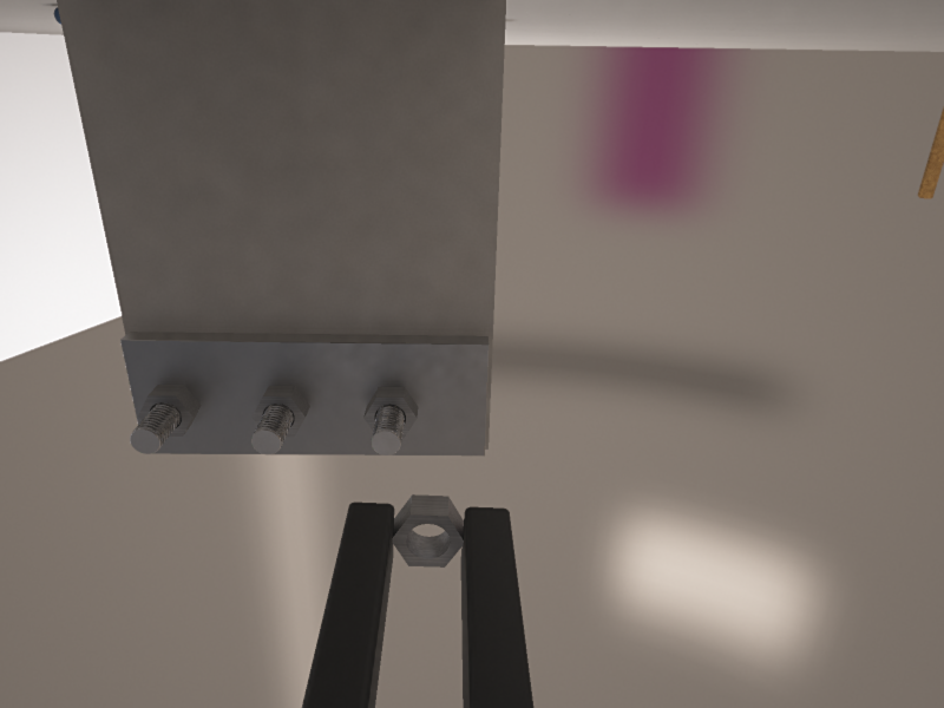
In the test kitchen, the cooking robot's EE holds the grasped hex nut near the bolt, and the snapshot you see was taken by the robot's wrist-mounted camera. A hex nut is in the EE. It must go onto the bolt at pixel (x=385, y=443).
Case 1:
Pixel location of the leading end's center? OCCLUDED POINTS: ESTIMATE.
[429, 519]
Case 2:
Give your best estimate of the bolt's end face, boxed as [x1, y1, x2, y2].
[371, 430, 400, 455]
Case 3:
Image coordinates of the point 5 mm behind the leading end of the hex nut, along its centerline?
[428, 532]
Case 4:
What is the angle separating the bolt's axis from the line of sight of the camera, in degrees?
32°
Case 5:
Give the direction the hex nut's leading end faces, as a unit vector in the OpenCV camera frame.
[-0.03, -0.41, 0.91]
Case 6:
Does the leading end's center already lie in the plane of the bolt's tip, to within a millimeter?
no
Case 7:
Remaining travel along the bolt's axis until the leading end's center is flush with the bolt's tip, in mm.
44.3 mm
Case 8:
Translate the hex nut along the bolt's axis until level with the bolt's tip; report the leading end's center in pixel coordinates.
[433, 432]
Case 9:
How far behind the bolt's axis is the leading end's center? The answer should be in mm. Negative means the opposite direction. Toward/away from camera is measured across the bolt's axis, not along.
-6.0
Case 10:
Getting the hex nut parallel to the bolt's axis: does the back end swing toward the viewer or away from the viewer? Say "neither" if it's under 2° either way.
neither
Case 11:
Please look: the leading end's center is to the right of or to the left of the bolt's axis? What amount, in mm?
right, 14.9 mm
